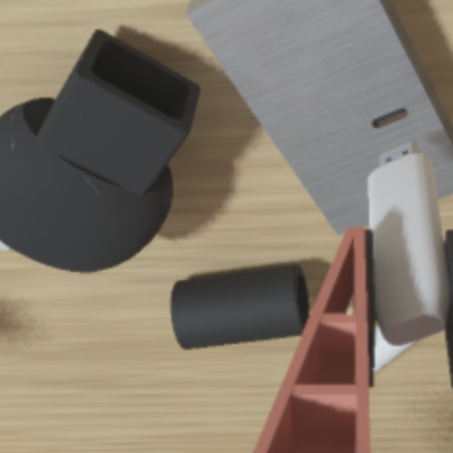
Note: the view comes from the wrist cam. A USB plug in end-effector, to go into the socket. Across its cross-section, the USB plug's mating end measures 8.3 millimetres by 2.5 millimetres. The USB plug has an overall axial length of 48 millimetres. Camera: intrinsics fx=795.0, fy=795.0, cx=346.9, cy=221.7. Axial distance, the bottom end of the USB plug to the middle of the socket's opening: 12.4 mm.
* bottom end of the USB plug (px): (398, 150)
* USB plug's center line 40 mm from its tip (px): (410, 295)
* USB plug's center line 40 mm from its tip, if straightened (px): (410, 295)
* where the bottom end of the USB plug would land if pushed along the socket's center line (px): (395, 116)
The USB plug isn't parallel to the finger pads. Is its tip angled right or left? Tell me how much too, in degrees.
0°
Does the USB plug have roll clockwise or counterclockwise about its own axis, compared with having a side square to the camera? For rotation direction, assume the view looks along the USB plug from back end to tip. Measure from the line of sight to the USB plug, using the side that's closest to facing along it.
counterclockwise
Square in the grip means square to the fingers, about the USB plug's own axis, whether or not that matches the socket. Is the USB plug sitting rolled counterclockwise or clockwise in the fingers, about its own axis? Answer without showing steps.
counterclockwise
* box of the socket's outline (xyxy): [371, 108, 408, 128]
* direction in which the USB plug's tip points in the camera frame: [0.00, -0.67, 0.74]
